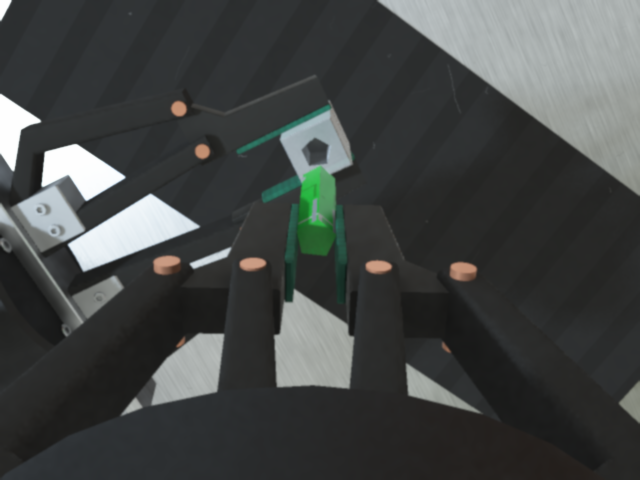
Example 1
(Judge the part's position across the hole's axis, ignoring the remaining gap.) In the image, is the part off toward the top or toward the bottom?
Bottom
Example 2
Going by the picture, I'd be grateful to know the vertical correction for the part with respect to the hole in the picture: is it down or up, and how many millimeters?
Up, 1.7 mm
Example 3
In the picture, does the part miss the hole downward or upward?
It misses downward in the picture.
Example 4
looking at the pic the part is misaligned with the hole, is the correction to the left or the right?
to the left
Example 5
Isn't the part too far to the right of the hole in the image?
Yes
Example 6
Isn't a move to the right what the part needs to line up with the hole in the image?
No
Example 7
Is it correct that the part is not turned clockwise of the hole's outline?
No
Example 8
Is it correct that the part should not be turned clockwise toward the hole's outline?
Yes
